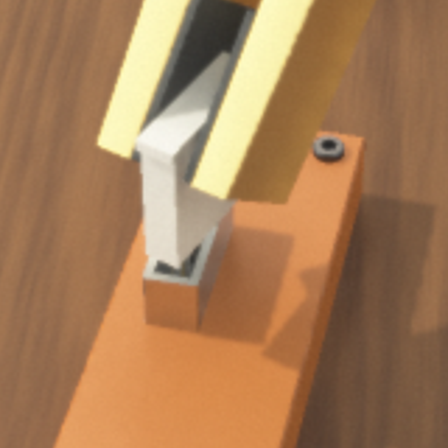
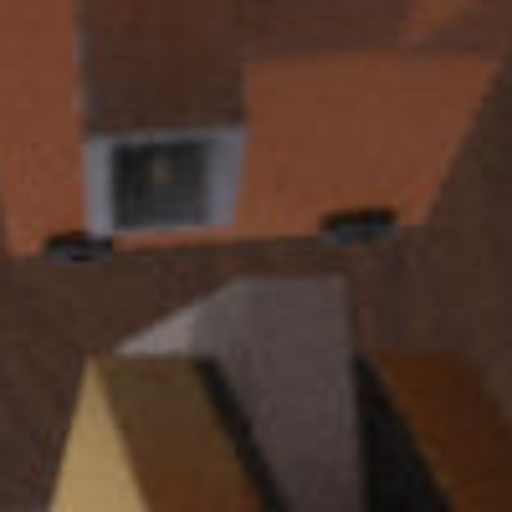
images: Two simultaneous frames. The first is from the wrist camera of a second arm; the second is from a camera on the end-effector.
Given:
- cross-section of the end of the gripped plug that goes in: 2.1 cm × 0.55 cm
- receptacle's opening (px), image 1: (189, 226)
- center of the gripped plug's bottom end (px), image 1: (200, 219)
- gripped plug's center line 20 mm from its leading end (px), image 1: (199, 120)
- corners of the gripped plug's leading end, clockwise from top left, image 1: (222, 172), (253, 184), (177, 269), (145, 255)
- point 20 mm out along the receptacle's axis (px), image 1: (187, 130)
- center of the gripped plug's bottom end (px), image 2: (222, 309)
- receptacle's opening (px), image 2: (162, 186)
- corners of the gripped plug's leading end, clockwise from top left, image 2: (117, 344), (244, 270), (343, 270), (203, 343)
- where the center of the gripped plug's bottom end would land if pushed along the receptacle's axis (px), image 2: (214, 200)
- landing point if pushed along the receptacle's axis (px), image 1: (201, 250)

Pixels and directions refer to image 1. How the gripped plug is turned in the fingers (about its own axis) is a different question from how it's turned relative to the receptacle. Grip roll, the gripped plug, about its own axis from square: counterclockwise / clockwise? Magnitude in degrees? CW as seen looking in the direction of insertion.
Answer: 0°

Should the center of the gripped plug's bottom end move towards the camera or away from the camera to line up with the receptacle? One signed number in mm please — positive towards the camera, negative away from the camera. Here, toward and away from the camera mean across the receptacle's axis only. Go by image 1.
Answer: -5

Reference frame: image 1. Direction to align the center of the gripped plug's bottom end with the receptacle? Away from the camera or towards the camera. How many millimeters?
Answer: away, 5 mm

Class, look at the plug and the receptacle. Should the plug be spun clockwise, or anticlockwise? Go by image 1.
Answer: anticlockwise

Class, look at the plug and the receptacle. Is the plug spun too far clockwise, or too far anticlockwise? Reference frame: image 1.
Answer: clockwise

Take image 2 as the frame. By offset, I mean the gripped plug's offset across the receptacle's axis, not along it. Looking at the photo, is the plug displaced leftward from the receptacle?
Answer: No

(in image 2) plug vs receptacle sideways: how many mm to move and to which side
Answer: 3 mm, left
